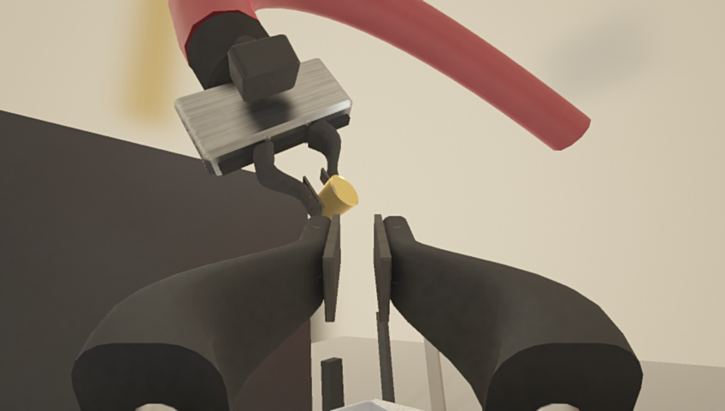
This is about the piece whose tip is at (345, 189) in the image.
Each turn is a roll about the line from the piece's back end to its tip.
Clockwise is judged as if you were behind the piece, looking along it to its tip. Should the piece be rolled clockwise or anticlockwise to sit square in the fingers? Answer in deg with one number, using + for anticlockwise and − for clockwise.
14
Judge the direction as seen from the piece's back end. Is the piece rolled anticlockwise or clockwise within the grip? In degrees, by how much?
14° clockwise
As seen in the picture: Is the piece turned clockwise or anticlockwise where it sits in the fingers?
anticlockwise
